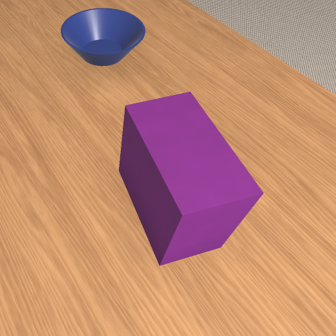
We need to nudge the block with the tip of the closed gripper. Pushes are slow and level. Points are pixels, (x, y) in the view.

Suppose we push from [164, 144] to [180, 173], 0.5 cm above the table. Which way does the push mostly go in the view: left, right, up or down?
down

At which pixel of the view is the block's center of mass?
[174, 179]

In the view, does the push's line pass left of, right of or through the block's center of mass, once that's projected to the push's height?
Right of it

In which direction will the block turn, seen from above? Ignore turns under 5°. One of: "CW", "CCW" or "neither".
CW
